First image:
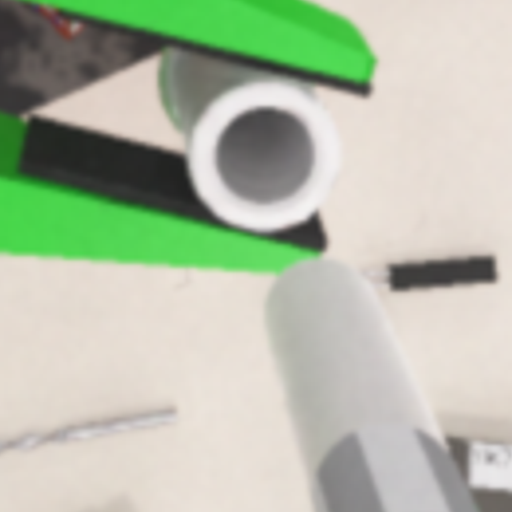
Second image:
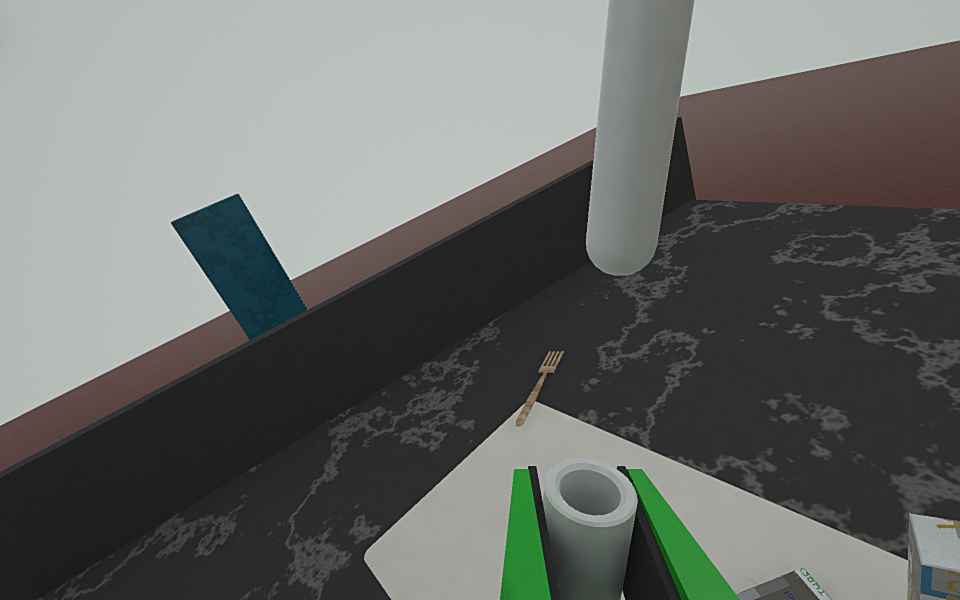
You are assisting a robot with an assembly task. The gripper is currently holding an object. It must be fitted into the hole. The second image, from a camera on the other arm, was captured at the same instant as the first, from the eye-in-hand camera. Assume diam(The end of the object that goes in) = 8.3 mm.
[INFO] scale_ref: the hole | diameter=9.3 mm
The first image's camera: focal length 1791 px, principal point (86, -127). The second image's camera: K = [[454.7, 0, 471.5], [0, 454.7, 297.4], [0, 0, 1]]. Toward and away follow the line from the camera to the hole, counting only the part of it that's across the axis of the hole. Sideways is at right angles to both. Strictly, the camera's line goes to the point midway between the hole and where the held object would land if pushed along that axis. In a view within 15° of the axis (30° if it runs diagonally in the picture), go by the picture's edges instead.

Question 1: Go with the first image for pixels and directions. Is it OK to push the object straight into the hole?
Yes. It's lined up and straight, so guide it straight in.
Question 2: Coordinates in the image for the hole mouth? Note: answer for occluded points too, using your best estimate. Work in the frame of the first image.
(265, 157)
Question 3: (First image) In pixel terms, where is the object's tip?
(314, 296)
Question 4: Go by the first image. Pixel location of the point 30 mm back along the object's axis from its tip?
(386, 494)
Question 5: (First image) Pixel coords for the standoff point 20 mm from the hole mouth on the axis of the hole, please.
(292, 229)
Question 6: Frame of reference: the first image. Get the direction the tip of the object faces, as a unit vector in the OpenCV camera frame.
[-0.01, -0.13, 0.99]
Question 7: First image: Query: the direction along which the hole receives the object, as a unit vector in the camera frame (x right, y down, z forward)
[-0.01, -0.13, 0.99]
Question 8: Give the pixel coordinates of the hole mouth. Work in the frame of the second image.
(590, 487)
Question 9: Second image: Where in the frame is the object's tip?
(616, 273)
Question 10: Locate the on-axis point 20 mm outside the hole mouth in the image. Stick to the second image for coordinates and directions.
(603, 374)
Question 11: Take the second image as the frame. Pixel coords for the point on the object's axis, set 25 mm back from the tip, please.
(644, 49)
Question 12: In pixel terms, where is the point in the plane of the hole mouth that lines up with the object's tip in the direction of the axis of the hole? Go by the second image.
(590, 488)
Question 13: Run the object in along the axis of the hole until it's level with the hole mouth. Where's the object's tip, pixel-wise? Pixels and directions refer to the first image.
(263, 158)
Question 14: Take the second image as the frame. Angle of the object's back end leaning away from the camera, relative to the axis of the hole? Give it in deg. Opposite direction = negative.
0
